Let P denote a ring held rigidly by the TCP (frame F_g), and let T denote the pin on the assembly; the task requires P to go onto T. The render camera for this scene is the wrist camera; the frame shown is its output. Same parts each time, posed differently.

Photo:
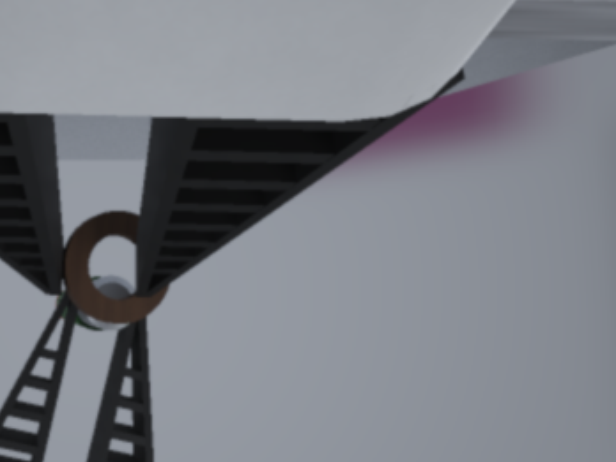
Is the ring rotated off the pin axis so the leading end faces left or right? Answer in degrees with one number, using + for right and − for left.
-12
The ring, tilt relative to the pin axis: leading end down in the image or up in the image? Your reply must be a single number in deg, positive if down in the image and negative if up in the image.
-1
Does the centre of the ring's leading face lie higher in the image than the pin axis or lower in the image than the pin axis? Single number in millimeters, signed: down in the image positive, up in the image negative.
-9
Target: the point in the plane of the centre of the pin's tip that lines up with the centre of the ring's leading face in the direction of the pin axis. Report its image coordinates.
[111, 269]

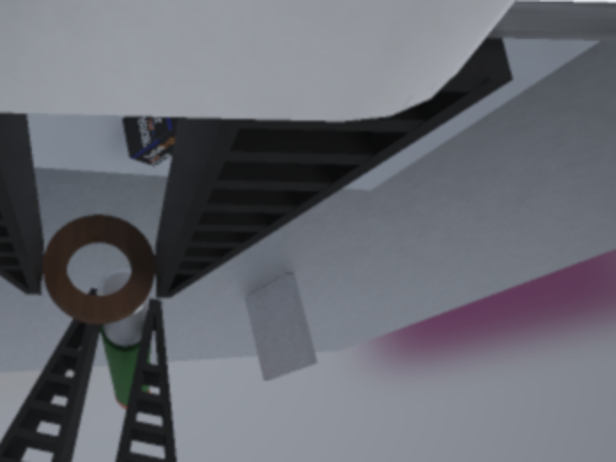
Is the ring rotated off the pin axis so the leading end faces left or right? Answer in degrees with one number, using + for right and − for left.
-4
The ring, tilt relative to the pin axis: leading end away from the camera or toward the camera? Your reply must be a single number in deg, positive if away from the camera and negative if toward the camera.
1
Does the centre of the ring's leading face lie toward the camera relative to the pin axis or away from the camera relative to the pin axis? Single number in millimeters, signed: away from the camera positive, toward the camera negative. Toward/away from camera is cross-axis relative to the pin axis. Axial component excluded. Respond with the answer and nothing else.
-1
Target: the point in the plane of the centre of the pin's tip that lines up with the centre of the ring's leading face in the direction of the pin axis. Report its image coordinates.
[103, 295]

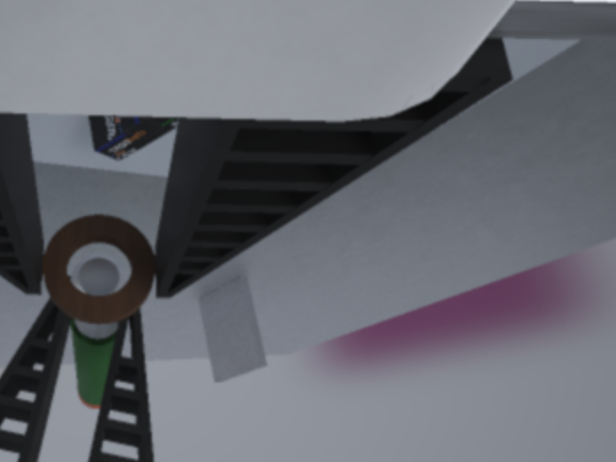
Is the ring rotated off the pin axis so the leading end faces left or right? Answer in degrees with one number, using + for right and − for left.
0
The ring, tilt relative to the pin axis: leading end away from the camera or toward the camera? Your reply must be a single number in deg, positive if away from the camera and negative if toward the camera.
0
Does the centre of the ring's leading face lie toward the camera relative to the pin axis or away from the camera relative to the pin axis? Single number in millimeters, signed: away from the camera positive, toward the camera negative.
0
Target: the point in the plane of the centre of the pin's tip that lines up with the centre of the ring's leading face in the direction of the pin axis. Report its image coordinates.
[98, 276]

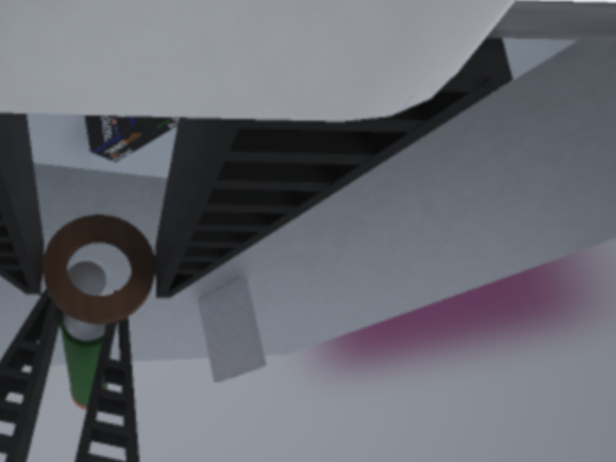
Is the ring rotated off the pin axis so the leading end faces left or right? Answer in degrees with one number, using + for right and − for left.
0
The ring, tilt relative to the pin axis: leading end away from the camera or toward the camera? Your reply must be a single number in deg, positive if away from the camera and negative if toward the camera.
0
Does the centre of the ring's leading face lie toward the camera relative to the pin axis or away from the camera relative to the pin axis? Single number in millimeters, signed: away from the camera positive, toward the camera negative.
0
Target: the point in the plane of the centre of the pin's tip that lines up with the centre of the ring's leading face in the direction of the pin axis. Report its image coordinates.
[98, 279]

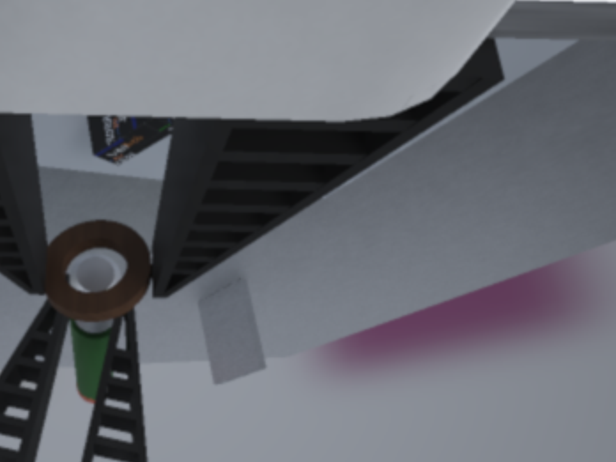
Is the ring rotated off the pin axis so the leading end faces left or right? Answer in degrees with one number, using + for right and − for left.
9
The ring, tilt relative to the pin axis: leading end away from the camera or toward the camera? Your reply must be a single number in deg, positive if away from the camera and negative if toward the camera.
-12
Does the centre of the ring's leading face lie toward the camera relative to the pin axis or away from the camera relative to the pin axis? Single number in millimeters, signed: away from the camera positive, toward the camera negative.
-6
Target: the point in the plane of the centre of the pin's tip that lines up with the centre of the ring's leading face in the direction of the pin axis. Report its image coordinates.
[96, 295]

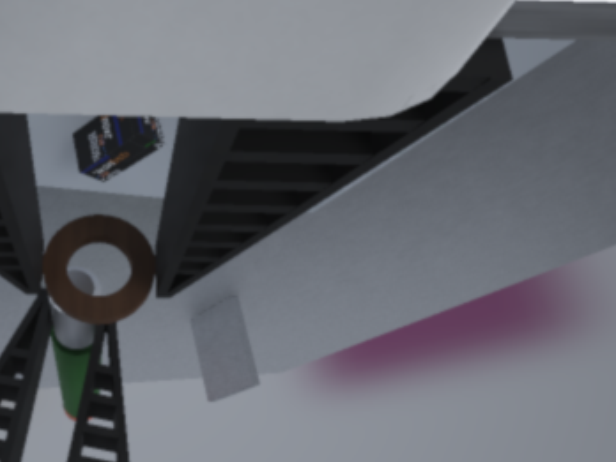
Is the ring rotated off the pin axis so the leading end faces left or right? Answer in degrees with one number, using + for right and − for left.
0
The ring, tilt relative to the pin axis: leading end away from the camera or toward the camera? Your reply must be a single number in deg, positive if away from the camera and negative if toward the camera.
2
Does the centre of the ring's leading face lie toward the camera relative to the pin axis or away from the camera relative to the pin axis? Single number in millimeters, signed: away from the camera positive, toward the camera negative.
-1
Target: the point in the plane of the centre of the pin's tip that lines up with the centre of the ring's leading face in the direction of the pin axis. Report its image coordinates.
[98, 290]

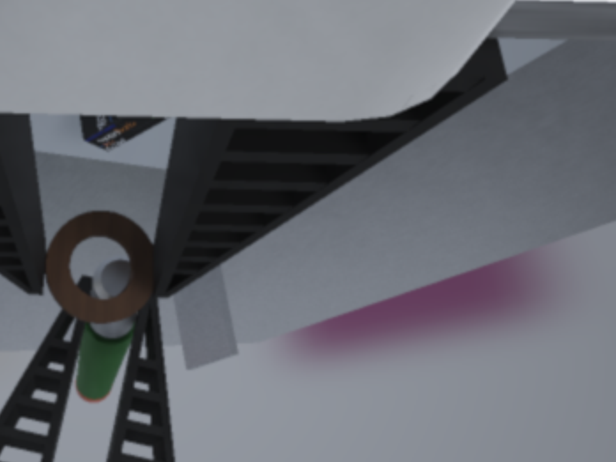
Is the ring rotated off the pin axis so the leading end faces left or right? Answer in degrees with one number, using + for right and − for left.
-10
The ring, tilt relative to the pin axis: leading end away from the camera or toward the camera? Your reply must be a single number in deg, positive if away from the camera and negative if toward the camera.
13
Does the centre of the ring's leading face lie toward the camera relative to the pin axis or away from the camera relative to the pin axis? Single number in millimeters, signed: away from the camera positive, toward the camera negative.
0
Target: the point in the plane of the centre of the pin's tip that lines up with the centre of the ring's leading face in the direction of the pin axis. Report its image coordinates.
[98, 273]
